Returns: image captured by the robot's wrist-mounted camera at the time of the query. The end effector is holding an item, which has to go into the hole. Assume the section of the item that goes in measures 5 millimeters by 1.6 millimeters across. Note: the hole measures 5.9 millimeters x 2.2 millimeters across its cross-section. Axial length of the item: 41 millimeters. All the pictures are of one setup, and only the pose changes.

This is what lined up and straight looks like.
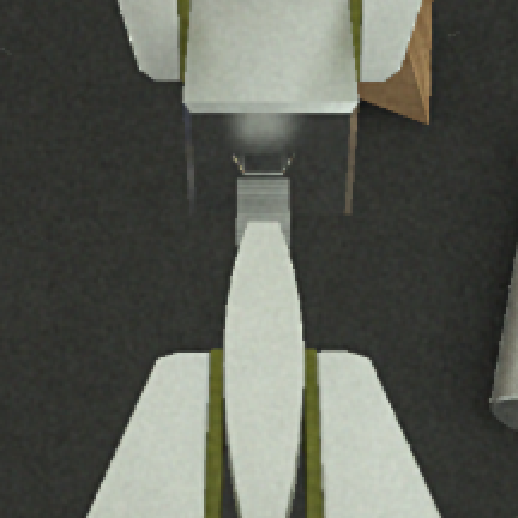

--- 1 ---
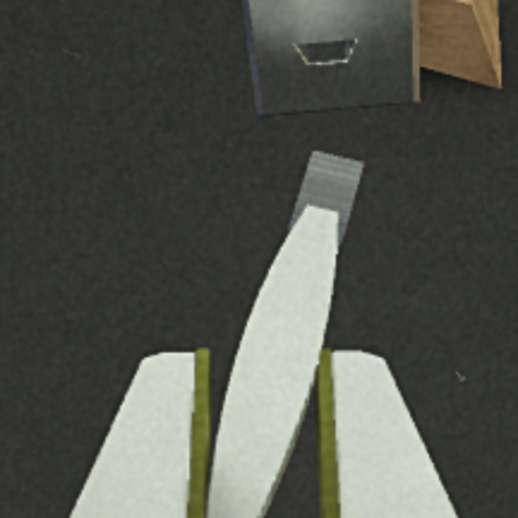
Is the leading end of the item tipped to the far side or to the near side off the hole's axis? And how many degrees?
Near side, 10 deg
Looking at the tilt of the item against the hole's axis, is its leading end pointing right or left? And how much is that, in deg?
Right, 15 deg
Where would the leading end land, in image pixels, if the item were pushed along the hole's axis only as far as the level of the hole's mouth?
(332, 97)
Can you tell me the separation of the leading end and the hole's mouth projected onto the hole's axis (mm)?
11.2 mm

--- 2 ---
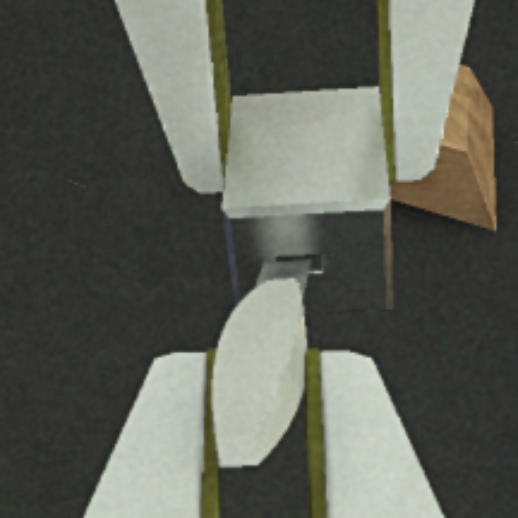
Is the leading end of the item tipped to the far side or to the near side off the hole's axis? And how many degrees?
Far side, 18 deg
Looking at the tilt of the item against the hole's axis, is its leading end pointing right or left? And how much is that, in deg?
Right, 5 deg
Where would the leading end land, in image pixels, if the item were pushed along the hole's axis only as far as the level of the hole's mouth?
(288, 265)
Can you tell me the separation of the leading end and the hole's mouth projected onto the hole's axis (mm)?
0.5 mm

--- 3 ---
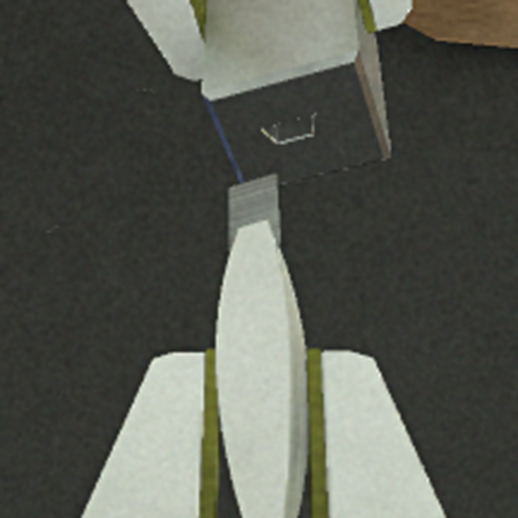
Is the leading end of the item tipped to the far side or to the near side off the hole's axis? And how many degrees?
Far side, 1 deg
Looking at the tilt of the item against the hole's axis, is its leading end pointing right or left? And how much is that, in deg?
Left, 2 deg
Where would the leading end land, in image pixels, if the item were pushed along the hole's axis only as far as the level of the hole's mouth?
(255, 117)
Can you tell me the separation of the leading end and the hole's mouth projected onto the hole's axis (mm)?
11.6 mm

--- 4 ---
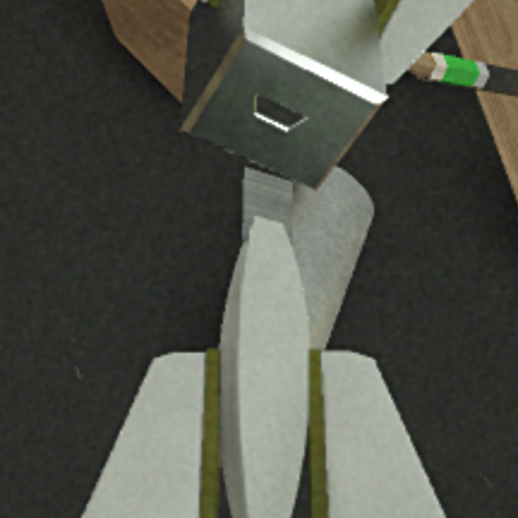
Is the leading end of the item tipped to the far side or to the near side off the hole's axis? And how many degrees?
Near side, 2 deg
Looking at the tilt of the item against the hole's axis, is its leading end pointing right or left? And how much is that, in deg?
0 deg
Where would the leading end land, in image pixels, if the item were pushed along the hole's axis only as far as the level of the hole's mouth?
(265, 114)
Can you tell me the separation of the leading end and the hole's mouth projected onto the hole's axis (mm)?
10.9 mm

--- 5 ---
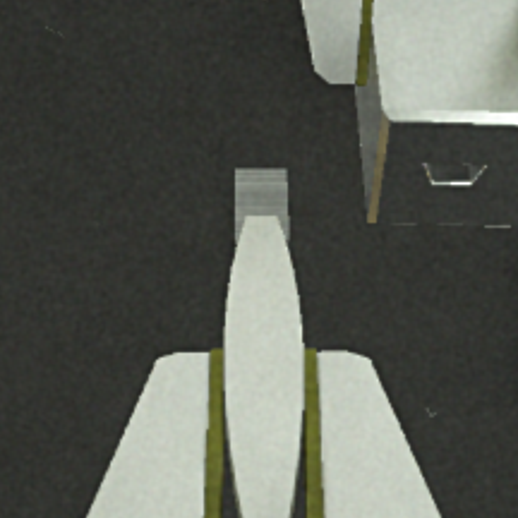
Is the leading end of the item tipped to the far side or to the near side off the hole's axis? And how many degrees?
Near side, 2 deg
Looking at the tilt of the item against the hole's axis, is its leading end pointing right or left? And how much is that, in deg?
0 deg
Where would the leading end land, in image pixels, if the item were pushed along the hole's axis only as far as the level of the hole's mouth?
(260, 171)
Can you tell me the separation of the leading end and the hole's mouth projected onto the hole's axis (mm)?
0.5 mm

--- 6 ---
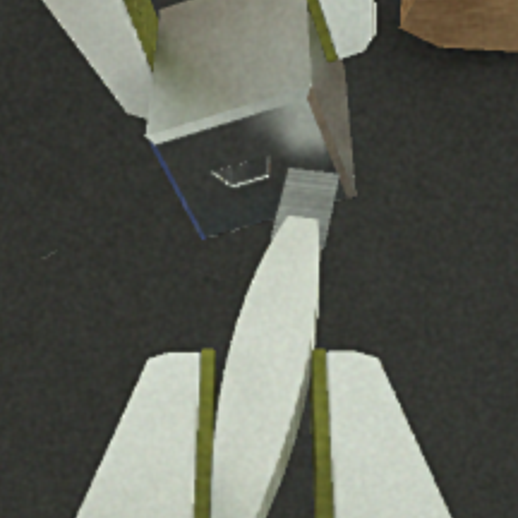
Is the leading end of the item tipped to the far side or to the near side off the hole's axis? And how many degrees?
Near side, 3 deg
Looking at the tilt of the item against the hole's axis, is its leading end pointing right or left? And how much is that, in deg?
Right, 11 deg
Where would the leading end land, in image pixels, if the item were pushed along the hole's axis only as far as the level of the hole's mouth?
(313, 164)
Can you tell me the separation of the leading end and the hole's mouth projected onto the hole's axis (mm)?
2.0 mm
